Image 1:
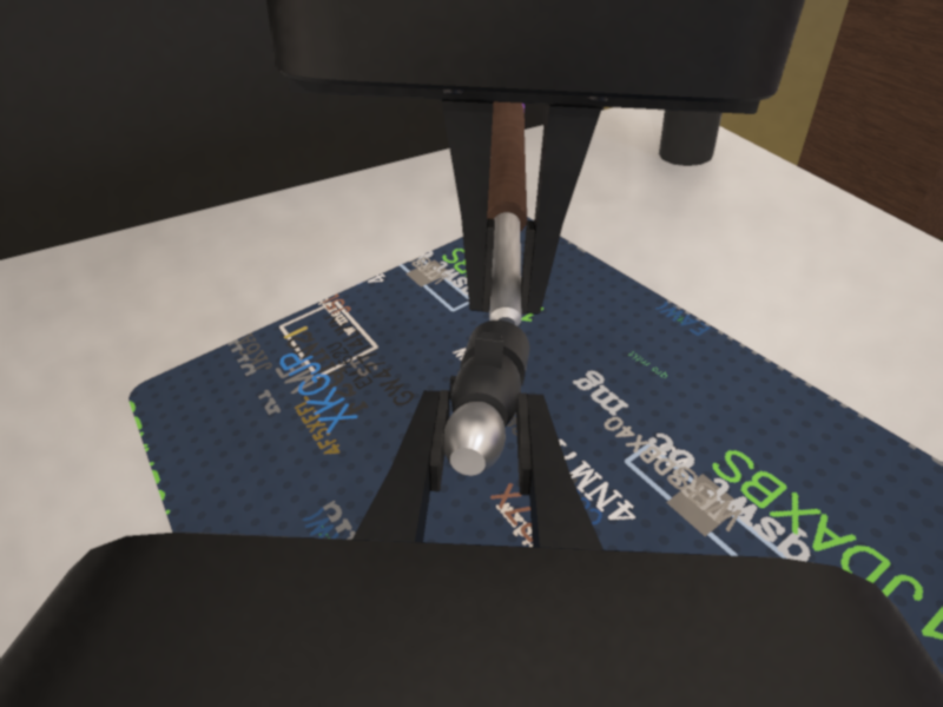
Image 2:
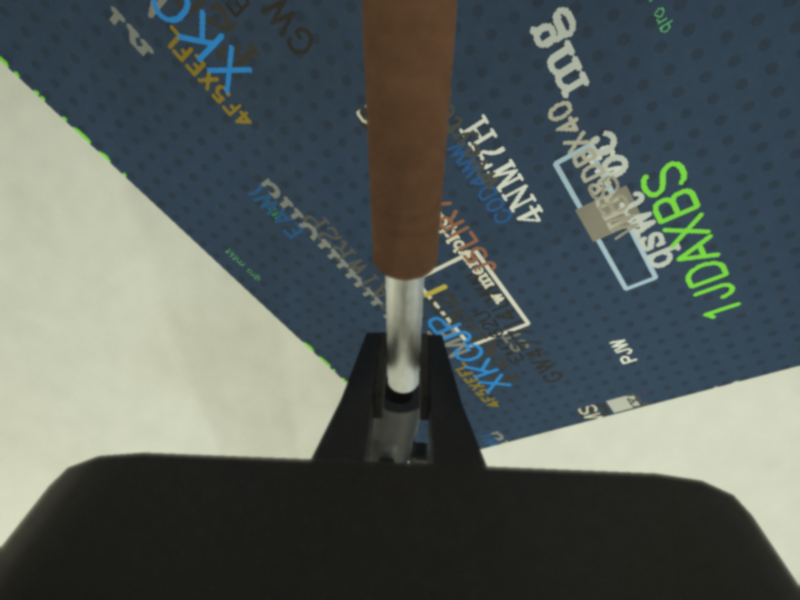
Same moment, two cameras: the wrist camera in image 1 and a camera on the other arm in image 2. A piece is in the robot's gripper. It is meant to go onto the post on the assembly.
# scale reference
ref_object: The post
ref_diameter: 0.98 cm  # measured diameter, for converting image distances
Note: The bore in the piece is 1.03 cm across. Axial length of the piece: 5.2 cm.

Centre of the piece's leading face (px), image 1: (499, 346)
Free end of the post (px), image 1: (505, 323)
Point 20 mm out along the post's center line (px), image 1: (505, 373)
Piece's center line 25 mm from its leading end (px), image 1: (486, 393)
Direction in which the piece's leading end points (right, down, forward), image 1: [0.18, -0.51, 0.84]
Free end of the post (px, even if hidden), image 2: (403, 383)
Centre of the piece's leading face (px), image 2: (397, 393)
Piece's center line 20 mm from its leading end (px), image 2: (388, 437)
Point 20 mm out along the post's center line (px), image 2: (402, 416)
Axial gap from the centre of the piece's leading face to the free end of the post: 8.3 mm
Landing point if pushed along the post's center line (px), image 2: (397, 379)
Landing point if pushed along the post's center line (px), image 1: (499, 326)
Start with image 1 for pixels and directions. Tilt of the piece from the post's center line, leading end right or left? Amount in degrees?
7° right
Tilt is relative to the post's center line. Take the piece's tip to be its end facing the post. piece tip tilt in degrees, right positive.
7
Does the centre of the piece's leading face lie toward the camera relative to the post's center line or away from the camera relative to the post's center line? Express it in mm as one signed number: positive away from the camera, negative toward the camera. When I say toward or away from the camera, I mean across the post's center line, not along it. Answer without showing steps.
1.4
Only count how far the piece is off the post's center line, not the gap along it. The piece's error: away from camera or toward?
Away from the camera.
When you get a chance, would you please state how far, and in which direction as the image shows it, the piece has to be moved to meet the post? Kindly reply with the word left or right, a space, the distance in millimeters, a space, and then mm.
right 1.9 mm
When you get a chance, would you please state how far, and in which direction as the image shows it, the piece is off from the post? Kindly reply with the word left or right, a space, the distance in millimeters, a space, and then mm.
left 1.9 mm
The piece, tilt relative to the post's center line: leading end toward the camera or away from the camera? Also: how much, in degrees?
18° away
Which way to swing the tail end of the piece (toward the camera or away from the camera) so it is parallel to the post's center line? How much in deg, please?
18° away
